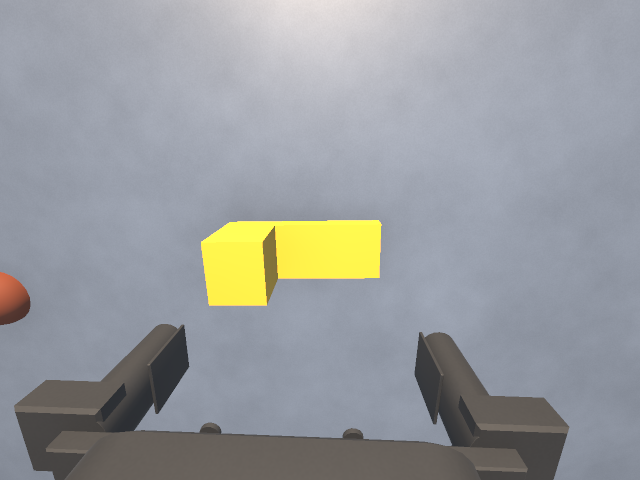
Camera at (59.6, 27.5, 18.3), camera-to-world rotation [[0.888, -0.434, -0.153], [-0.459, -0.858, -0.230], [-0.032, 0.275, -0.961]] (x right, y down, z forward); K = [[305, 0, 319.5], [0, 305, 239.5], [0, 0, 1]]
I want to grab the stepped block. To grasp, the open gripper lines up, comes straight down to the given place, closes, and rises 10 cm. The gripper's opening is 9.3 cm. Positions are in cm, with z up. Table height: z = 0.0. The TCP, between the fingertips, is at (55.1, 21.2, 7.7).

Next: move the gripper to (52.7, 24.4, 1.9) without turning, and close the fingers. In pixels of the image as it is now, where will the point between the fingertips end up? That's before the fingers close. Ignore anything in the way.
(248, 259)

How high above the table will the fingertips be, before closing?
1.9 cm

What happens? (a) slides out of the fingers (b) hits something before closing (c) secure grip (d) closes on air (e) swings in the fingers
c

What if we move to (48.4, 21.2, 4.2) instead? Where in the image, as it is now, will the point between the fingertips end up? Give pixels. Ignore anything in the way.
(200, 355)

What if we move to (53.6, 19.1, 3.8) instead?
(302, 345)

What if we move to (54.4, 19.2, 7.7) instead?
(308, 391)
